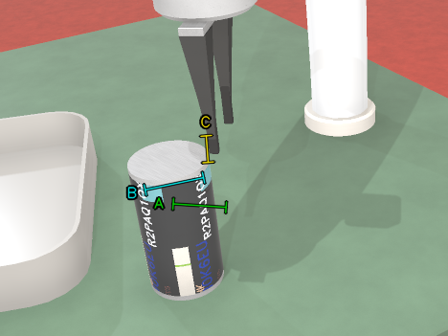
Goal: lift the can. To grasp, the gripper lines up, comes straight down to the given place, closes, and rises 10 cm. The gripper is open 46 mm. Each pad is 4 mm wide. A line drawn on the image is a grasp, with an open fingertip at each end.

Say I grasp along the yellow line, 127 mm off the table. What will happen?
The fingers miss it, and close on air.
